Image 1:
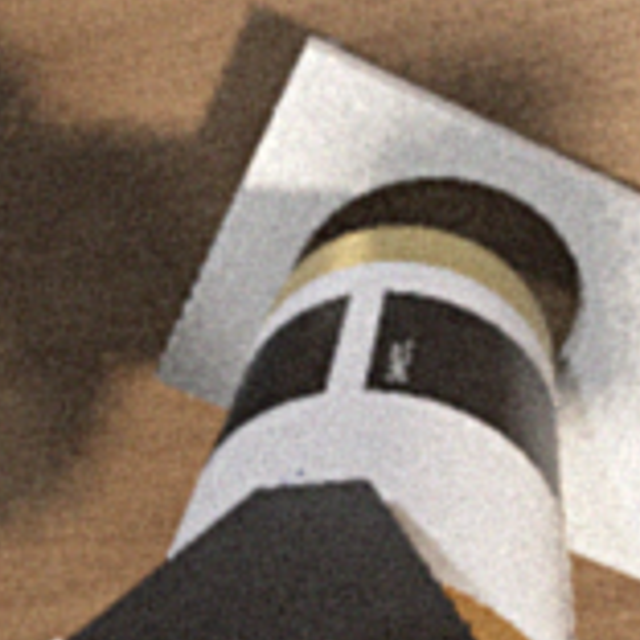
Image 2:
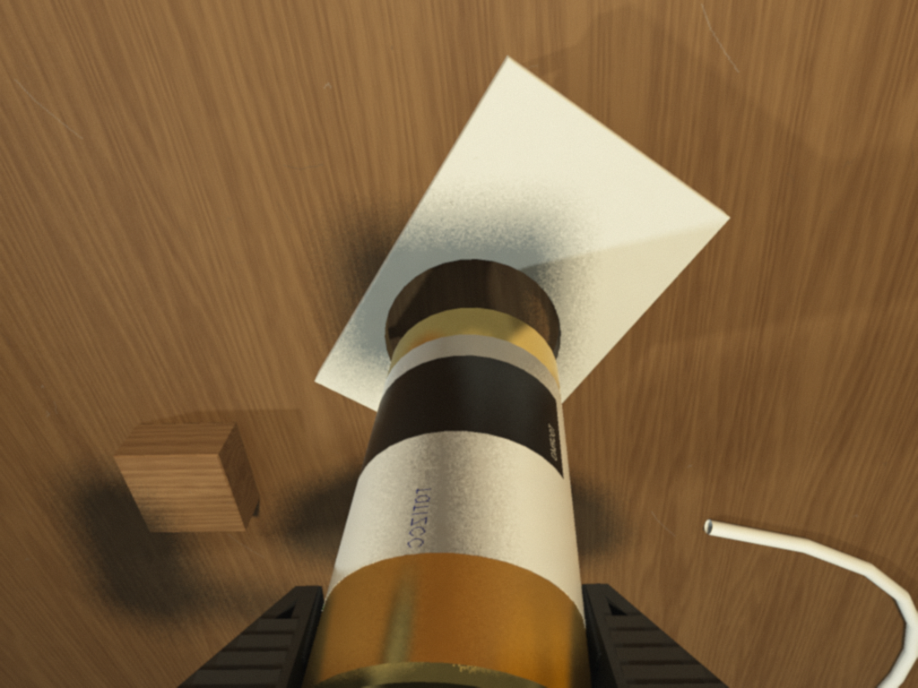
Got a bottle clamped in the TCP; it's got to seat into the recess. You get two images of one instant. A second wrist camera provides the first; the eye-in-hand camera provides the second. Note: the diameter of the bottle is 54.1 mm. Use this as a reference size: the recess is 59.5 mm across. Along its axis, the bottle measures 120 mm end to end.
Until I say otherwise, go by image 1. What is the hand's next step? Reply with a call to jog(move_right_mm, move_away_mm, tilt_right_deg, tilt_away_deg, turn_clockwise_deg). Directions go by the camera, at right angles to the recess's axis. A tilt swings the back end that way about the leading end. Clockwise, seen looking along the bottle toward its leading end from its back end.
jog(5.4, -1.1, 4, 2, 0)
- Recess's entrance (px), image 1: [435, 312]
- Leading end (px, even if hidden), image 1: [406, 352]
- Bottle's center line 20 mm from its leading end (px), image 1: [397, 413]
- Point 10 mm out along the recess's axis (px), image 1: [435, 339]
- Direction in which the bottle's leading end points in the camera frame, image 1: [0.11, -0.43, 0.90]
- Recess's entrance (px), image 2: [472, 340]
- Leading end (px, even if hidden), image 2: [474, 375]
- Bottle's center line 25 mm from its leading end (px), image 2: [469, 428]
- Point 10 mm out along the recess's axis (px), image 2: [472, 356]
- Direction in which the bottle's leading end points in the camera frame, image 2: [0.06, -0.59, 0.81]
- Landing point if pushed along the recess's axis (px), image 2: [474, 354]
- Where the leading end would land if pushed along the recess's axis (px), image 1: [407, 317]
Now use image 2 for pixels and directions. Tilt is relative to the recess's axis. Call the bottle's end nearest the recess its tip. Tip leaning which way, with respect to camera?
Toward the camera.
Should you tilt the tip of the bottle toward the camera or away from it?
away
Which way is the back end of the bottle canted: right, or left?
It's canted left.
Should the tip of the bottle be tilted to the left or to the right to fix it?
The tip should be tilted to the left.
